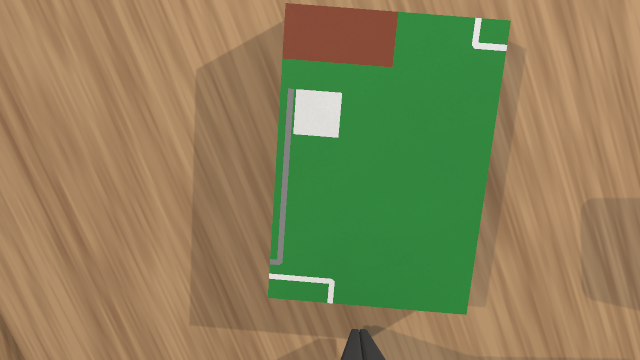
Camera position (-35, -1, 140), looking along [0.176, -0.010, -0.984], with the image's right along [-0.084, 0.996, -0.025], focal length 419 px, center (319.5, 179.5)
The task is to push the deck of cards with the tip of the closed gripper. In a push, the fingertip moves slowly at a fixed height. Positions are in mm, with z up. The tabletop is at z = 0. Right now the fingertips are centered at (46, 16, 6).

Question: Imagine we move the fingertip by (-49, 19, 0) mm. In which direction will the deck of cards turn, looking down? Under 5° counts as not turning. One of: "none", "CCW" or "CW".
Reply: CCW
